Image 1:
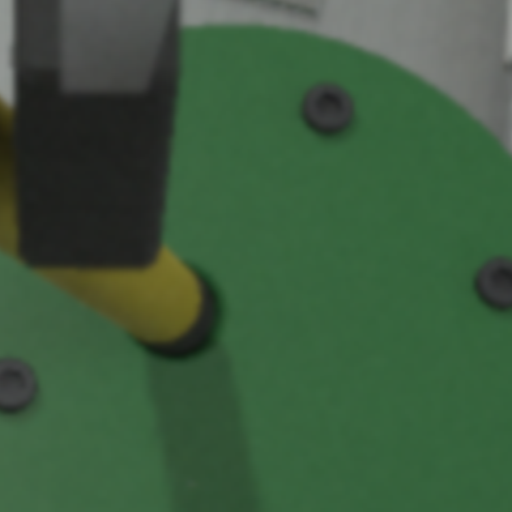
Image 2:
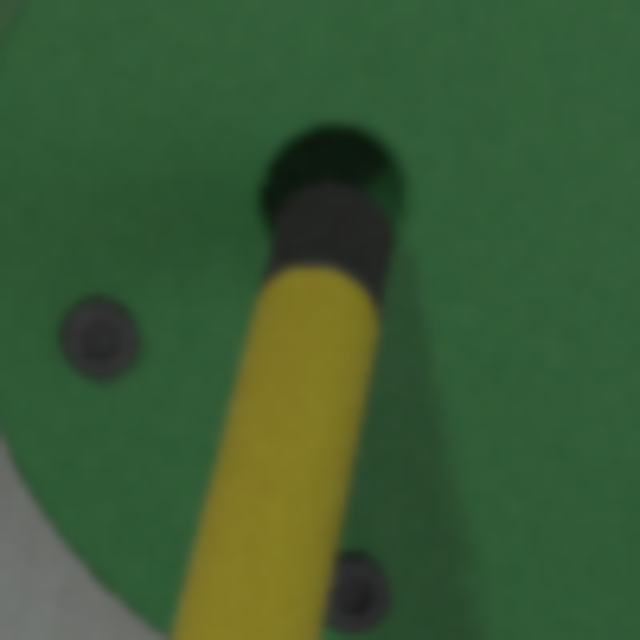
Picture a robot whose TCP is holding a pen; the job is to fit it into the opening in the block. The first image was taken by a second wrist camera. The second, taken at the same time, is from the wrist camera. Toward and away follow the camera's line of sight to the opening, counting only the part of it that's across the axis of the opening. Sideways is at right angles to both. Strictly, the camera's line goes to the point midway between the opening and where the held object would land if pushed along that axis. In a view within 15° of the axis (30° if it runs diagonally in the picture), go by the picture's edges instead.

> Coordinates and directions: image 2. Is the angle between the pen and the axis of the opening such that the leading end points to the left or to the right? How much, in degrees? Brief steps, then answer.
Leading end at (335, 229)
30 mm back along its center line: (276, 499)
If it were straight, that would be at (437, 378)
The difference has a component of 154.7 px to the left
At about 18.63 px/mm, that's 154.7 / 18.63 = 8.3 mm
Its tail end leans asin(8.3 / 30) = 16° that way, so its leading end points to the right
Final answer: 16 deg right

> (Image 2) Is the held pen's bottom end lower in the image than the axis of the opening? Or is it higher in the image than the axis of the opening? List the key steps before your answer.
Leading end at (335, 229), opening at (334, 199)
Gap along the axis ≈ 2.8 mm
Pushed straight in, it lands at (327, 217)
Its miss has a component of 18.5 px toward the bottom of the picture
Scale that way ≈ 16.45 px/mm
Offset = 18.5 / 16.45 = 1.1 mm
Final answer: Lower

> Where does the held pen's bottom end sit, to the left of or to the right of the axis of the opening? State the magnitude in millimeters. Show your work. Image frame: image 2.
Leading end at (335, 229), opening at (334, 199)
Gap along the axis ≈ 2.8 mm
Pushed straight in, it lands at (327, 217)
Its miss has a component of 7.0 px to the left
Scale that way ≈ 16.28 px/mm
Offset = 7.0 / 16.28 = 0.4 mm
Final answer: 0.4 mm left

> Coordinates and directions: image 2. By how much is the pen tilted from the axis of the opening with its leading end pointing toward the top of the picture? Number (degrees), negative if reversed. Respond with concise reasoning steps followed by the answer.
Leading end at (335, 229)
30 mm back along its center line: (276, 499)
If it were straight, that would be at (437, 378)
The difference has a component of 127.1 px toward the bottom of the picture
At about 18.81 px/mm, that's 127.1 / 18.81 = 6.8 mm
Its tail end leans asin(6.8 / 30) = 13° that way, so its leading end points toward the top of the picture
Final answer: 13
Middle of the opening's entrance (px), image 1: (173, 310)
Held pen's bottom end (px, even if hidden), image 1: (174, 312)
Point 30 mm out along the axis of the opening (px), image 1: (234, 187)
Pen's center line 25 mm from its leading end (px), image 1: (134, 281)
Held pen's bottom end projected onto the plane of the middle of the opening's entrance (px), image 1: (169, 322)

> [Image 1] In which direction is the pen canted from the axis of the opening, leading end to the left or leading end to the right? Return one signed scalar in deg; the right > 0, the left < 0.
9

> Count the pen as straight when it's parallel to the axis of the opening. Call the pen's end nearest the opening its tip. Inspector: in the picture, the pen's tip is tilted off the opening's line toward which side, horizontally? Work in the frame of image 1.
Right
